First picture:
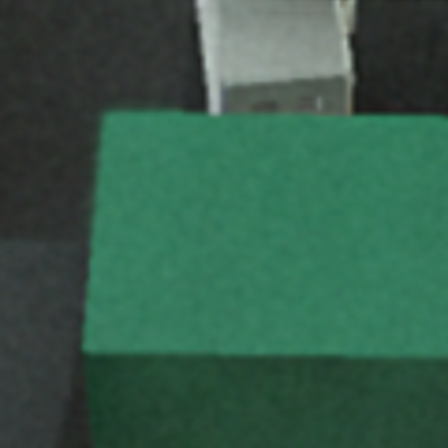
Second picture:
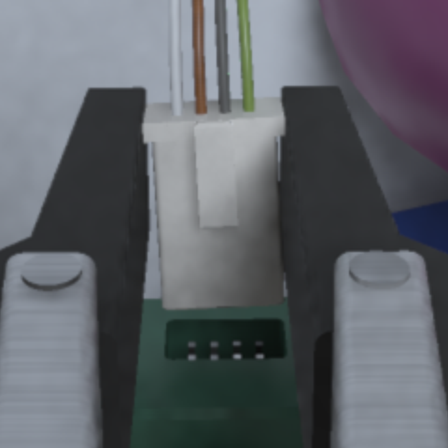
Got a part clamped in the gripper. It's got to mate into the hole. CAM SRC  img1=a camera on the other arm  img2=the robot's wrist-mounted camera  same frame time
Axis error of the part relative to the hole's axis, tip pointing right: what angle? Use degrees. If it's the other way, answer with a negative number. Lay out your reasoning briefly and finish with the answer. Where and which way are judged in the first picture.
Tip at (286, 146)
10 mm back along its center line: (267, 15)
If it were straight, that would be at (289, 18)
The difference has a component of 22.1 px left
At about 16.53 px/mm, that's 22.1 / 16.53 = 1.3 mm
Its tail end leans asin(1.3 / 10) = 7° that way, so its tip points right
Answer: 7
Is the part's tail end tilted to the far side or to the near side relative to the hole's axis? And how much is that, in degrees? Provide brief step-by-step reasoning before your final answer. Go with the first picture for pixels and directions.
Tip at (286, 146)
10 mm back along its center line: (267, 15)
If it were straight, that would be at (289, 18)
The difference has a component of 4.0 px to the near side
At about 11.11 px/mm, that's 4.0 / 11.11 = 0.4 mm
Its tail end leans asin(0.4 / 10) = 2° that way, so its tip points to the far side
Answer: 2° to the near side
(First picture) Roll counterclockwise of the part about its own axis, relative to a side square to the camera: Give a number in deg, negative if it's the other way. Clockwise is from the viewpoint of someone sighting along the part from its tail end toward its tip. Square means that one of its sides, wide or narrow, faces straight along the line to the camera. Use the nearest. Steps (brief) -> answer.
Across its tip, its midline runs from (221, 152) to (350, 140)
Square to the camera, that would run from (222, 155) to (350, 137)
So it's rolled about 5° counterclockwise
Answer: 5
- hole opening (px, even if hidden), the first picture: (277, 227)
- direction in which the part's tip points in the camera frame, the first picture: [0.12, 0.78, -0.61]
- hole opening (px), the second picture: (225, 338)
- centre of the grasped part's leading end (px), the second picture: (223, 294)
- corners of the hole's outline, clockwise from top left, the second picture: (166, 319), (283, 318), (288, 358), (163, 359)
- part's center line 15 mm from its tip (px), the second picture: (216, 160)
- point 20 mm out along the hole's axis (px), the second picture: (222, 172)
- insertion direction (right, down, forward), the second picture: [0.02, 0.95, 0.30]
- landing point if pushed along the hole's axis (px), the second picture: (224, 340)
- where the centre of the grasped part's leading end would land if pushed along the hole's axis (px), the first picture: (284, 225)
